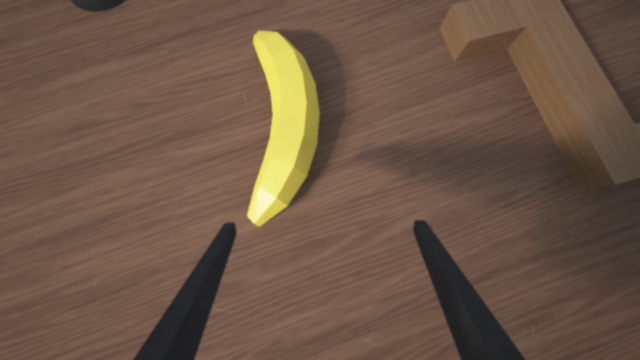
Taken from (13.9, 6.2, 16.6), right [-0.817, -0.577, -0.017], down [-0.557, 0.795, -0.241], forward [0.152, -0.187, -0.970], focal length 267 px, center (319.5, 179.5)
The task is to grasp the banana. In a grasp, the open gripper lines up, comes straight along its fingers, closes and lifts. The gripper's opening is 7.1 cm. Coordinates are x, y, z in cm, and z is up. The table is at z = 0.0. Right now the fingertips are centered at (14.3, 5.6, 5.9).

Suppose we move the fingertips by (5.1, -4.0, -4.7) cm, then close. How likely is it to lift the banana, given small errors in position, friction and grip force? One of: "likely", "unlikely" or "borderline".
likely
